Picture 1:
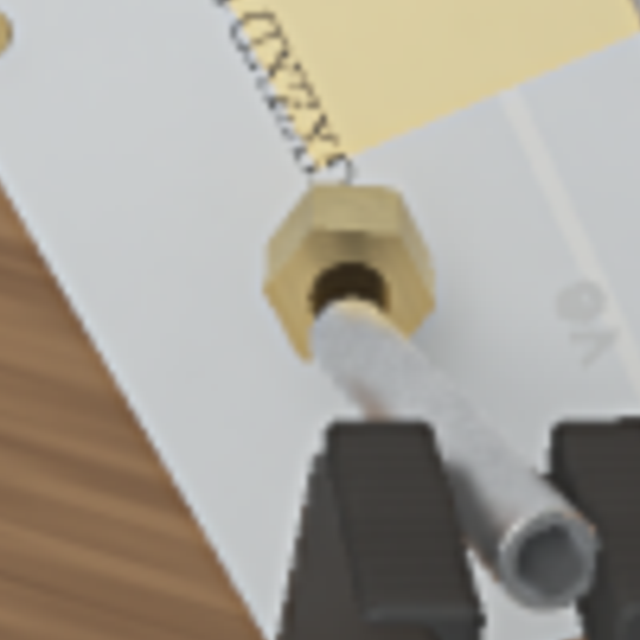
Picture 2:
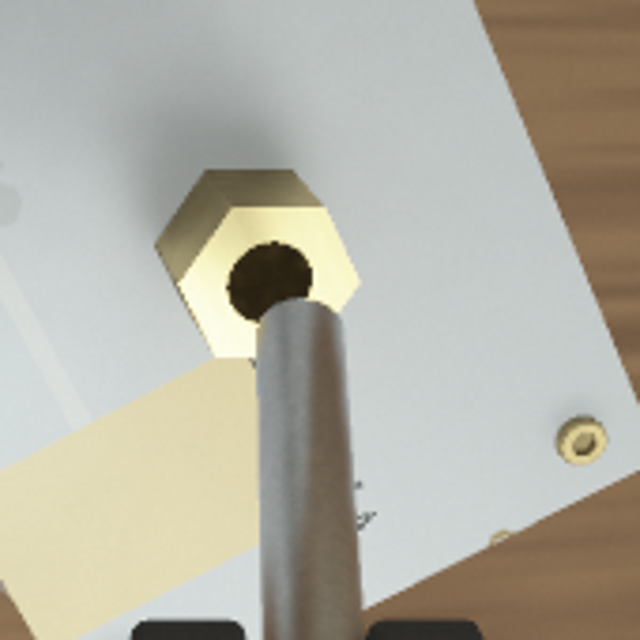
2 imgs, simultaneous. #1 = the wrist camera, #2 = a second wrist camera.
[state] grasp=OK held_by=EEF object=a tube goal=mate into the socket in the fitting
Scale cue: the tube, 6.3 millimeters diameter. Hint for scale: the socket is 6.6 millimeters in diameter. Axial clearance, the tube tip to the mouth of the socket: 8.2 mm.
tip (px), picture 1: x=349, y=338
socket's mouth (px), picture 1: x=349, y=298
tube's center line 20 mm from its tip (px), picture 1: x=418, y=414
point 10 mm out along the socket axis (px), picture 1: x=350, y=359
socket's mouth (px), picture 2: x=269, y=283
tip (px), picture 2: x=300, y=334
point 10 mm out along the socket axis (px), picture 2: x=306, y=333
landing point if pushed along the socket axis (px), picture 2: x=270, y=293
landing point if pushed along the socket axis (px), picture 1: x=349, y=289
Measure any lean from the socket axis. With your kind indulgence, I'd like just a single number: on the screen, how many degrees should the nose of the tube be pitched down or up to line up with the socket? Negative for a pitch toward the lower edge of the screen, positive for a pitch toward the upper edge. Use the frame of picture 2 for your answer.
-13°
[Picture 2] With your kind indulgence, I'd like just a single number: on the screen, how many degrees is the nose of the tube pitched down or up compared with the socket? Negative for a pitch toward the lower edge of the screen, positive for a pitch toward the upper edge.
+13°
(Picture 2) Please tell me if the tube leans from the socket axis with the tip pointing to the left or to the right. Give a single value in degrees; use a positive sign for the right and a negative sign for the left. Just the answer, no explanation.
+13
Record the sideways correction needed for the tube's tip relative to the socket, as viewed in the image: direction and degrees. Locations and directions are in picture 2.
Left, 13°
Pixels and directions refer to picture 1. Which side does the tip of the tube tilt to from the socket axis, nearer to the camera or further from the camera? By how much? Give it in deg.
further, 13°
